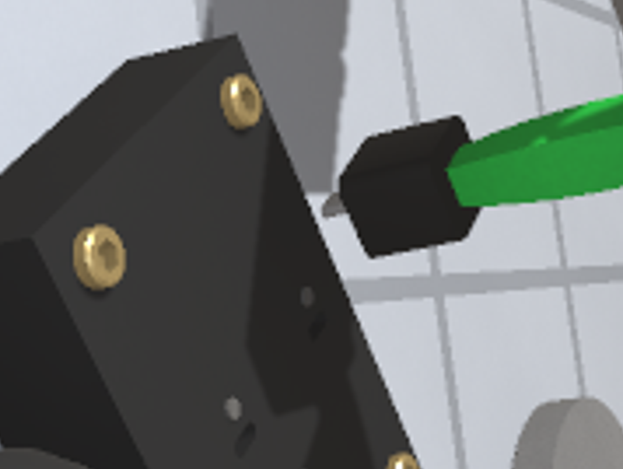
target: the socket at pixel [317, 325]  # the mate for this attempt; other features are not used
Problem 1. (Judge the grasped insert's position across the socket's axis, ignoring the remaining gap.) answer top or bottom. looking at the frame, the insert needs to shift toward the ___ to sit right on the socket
bottom
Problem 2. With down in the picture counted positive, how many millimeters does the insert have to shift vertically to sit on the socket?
12 mm
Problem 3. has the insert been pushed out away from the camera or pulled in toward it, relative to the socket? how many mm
pulled in toward the camera, 2 mm
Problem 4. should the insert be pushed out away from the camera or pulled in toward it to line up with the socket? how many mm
pushed out away from the camera, 2 mm
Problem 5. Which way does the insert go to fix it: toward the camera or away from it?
Away from the camera, 2 mm.
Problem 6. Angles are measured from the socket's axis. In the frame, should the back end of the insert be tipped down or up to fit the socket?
down
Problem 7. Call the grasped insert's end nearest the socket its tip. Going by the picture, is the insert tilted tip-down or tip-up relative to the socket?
tip-down
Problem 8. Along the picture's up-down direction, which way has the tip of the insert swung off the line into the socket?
Downward
